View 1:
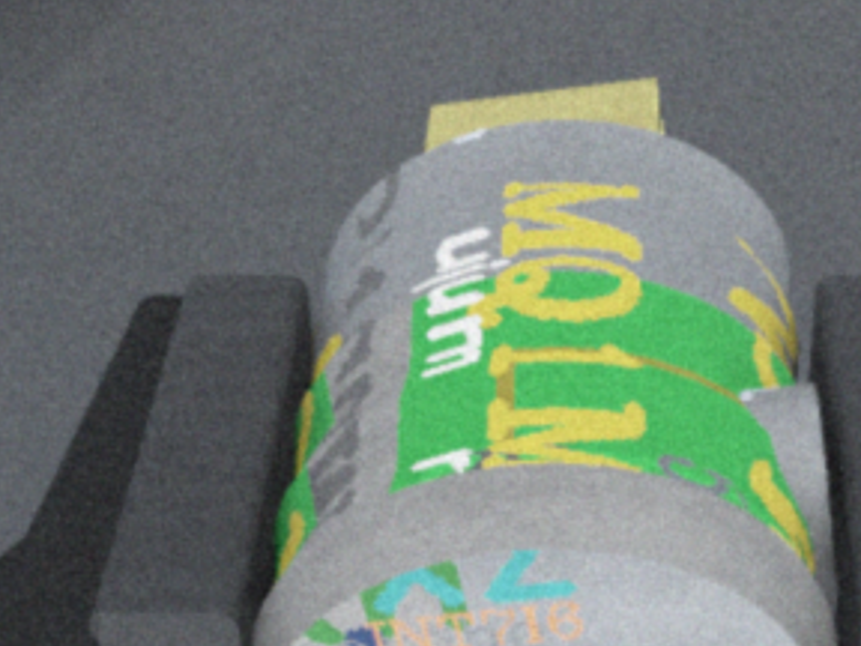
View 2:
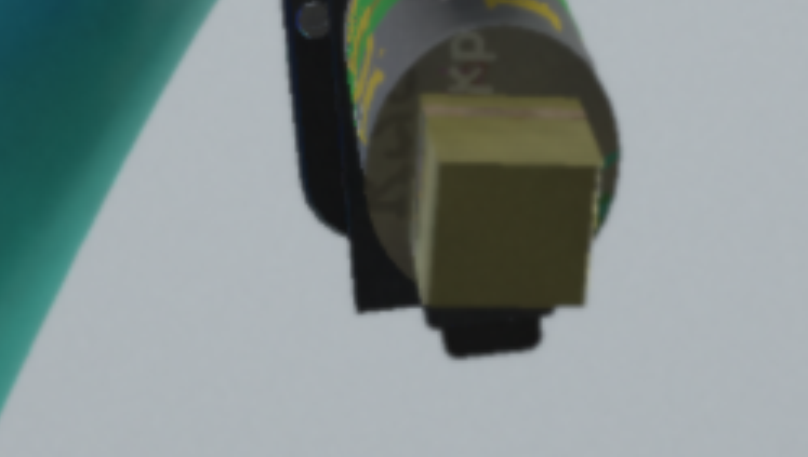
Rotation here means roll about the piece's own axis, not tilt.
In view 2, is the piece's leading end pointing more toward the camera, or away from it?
toward
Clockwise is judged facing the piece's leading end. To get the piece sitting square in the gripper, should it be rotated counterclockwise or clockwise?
counterclockwise
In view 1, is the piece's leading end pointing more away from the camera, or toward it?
away
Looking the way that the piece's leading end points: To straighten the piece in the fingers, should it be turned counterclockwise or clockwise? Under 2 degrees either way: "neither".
clockwise
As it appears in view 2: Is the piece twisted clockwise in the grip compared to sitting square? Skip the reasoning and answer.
yes
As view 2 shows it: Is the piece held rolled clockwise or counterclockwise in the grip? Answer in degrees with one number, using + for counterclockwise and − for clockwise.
-8
